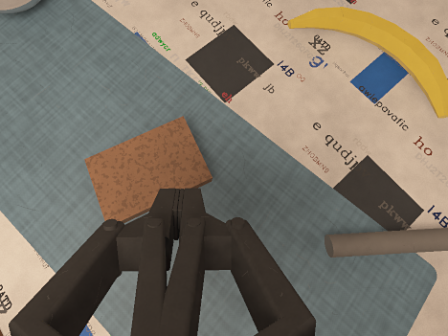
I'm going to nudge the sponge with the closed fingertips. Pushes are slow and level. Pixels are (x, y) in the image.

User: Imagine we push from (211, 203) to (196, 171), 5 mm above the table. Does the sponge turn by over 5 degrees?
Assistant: Yes

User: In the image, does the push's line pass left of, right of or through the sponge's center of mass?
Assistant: Right of it
